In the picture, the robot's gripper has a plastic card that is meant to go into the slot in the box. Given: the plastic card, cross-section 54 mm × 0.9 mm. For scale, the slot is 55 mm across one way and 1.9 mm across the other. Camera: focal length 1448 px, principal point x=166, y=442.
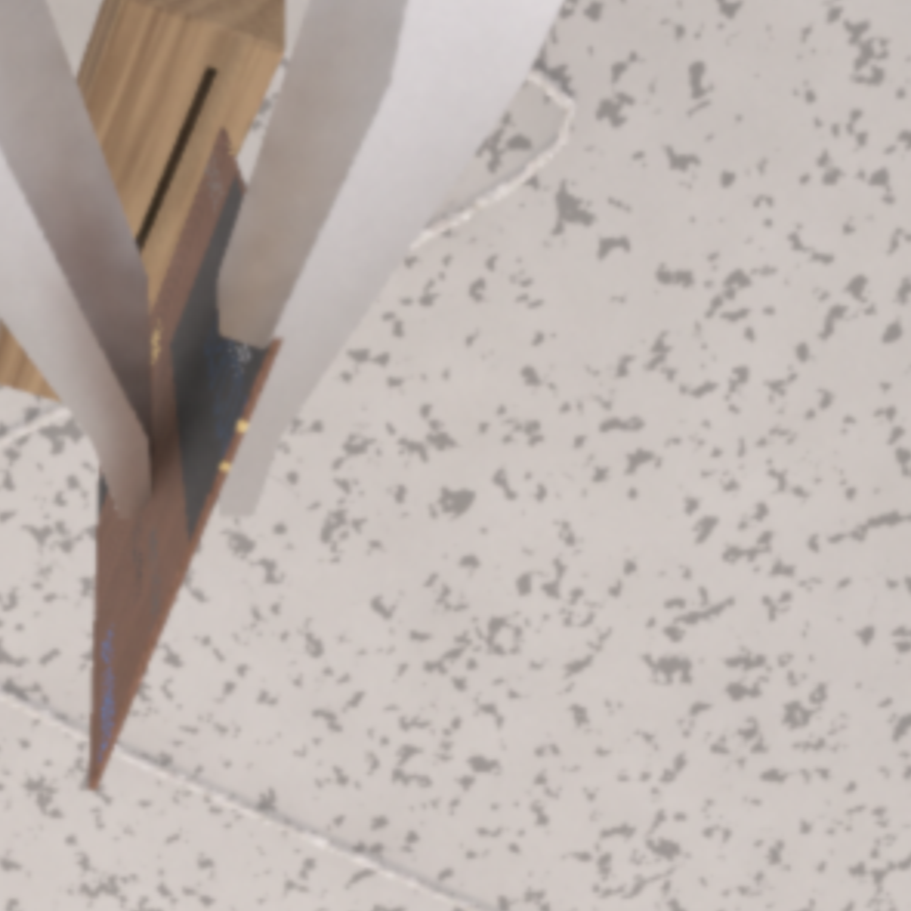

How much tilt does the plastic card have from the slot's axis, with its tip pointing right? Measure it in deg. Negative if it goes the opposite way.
-3

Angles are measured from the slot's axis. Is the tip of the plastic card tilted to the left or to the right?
The tip is tilted to the left.

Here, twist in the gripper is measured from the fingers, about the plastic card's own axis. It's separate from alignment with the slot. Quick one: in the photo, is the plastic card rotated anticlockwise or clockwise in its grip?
It's rotated clockwise in its grip.

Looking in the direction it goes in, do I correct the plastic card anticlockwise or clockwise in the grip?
anticlockwise

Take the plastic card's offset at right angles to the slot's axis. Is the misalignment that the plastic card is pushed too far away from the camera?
Yes

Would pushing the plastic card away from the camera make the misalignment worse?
Yes

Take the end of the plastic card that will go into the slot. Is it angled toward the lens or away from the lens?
Away from the lens

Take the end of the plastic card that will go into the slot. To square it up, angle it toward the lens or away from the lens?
Toward the lens
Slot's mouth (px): x=151, y=215
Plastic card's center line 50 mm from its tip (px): x=170, y=427
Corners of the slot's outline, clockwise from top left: x=205, y=68, x=217, y=72, x=104, y=341, x=94, y=338
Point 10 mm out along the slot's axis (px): x=147, y=250
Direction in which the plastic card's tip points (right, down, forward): [-0.03, -0.40, 0.92]
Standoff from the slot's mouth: 19.4 mm
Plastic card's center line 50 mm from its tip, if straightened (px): x=138, y=534
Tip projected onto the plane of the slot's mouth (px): x=166, y=226
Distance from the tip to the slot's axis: 3.1 mm
